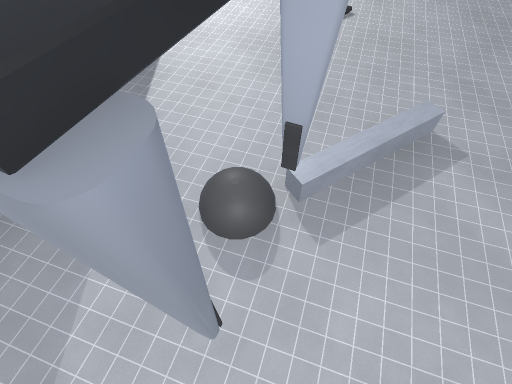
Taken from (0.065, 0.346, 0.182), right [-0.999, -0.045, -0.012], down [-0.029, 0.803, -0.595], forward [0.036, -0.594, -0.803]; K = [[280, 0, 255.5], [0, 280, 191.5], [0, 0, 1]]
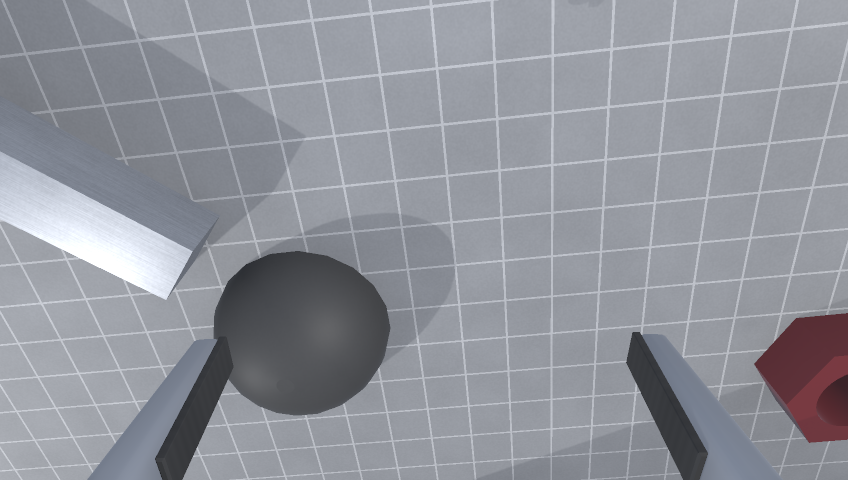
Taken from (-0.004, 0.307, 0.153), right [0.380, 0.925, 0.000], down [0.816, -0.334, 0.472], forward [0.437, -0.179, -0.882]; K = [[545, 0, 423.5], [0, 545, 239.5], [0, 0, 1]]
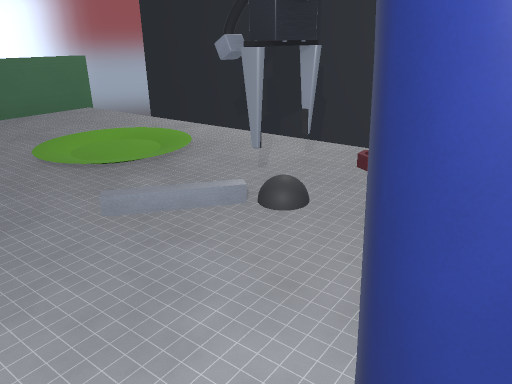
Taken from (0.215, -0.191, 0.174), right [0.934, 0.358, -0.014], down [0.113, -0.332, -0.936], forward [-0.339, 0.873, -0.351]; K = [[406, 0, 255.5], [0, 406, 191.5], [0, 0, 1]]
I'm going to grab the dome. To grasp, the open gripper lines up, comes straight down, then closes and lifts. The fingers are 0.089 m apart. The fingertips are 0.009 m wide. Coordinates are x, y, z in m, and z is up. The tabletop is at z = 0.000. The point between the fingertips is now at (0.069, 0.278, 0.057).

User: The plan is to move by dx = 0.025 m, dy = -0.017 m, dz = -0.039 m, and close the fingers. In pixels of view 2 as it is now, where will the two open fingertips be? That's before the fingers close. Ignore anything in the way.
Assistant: (265, 343) and (550, 340)

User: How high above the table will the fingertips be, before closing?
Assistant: 0.018 m

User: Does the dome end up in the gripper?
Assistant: No

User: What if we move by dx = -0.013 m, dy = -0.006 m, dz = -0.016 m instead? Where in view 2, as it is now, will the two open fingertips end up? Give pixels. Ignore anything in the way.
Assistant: (198, 276) and (568, 272)

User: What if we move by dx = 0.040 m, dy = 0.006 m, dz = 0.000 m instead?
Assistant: (334, 459) and (685, 456)
